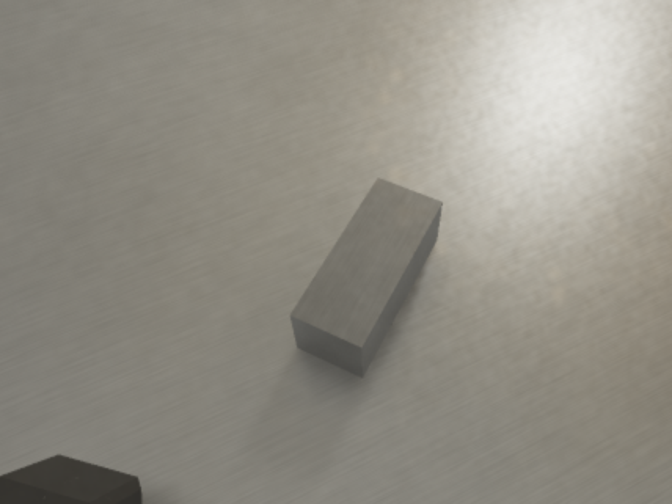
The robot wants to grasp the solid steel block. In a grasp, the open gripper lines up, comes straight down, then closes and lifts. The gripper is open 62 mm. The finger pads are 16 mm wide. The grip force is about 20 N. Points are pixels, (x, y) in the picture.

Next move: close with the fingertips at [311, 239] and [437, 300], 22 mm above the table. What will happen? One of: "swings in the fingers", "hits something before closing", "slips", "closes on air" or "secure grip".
secure grip
